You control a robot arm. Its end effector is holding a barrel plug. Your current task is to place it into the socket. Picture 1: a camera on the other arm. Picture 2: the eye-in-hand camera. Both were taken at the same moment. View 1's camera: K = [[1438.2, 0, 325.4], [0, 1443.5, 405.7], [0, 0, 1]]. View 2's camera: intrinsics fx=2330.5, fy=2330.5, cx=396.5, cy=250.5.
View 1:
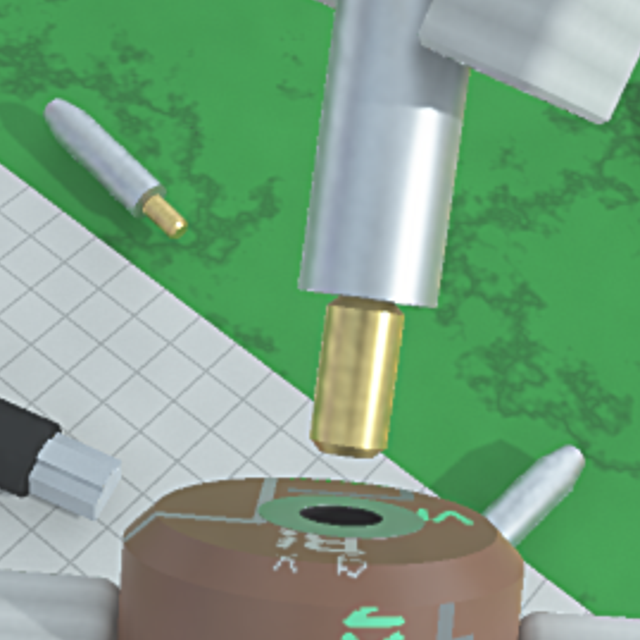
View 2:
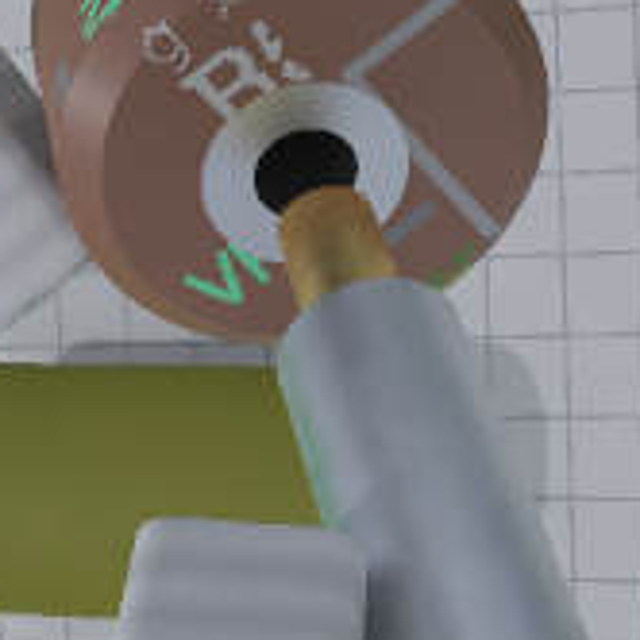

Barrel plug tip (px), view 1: [345, 454]
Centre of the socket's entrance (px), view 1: [341, 516]
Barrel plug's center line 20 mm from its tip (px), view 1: [384, 169]
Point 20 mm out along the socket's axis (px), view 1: [363, 232]
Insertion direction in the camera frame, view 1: [-0.07, 0.98, 0.17]
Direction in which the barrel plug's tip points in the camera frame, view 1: [-0.13, 0.99, 0.06]
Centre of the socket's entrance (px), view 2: [306, 174]
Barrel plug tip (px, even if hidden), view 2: [322, 216]
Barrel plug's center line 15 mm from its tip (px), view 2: [389, 404]
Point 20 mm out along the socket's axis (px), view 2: [387, 384]
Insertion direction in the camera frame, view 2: [-0.23, -0.54, 0.81]
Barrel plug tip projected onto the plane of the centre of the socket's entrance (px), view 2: [306, 174]
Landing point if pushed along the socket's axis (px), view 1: [341, 516]
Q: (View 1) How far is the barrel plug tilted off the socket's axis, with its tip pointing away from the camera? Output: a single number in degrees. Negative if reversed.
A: -6
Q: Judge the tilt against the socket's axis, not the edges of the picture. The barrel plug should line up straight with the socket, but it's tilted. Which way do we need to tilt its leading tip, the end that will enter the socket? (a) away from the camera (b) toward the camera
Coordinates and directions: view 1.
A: a
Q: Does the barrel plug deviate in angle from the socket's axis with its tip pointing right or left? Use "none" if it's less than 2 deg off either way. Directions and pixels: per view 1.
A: Left
